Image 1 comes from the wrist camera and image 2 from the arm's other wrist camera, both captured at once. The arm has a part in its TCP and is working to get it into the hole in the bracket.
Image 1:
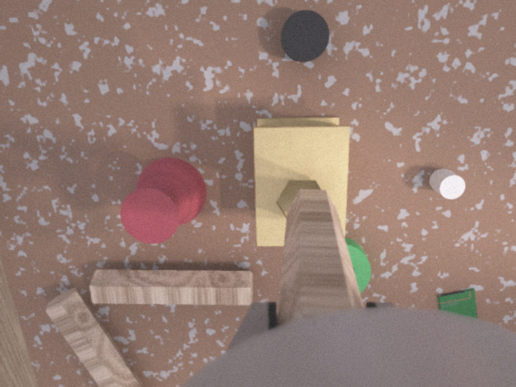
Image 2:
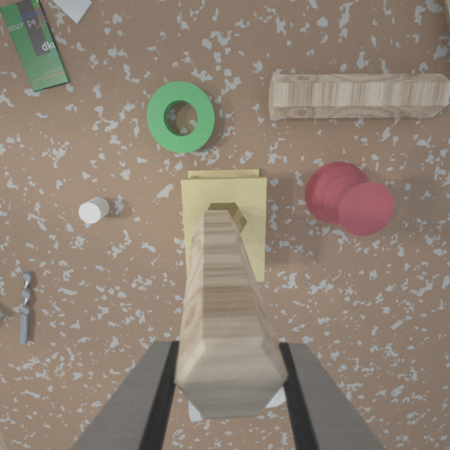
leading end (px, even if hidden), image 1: x=312, y=209
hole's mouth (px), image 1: x=302, y=202
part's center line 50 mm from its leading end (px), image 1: x=316, y=252
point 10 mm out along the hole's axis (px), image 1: x=303, y=208
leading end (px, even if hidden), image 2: x=215, y=228
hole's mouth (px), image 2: x=223, y=222
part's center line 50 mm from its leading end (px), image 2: x=220, y=268
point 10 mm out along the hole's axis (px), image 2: x=223, y=228
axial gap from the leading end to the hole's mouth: 11.7 mm
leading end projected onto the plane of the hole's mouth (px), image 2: x=216, y=222
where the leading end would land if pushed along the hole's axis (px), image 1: x=310, y=202
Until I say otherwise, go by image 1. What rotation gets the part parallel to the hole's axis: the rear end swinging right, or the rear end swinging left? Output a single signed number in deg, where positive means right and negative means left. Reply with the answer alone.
+2.9
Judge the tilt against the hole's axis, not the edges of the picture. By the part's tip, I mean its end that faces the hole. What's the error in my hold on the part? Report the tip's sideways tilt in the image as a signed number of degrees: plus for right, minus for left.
2.9°
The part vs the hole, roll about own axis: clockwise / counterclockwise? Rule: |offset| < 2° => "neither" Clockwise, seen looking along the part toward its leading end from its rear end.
neither
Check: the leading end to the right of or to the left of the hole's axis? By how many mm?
right, 4.4 mm
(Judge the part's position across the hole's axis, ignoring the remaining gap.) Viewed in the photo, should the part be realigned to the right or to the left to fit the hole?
Left
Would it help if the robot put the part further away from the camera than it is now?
No
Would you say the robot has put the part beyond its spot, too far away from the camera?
Yes
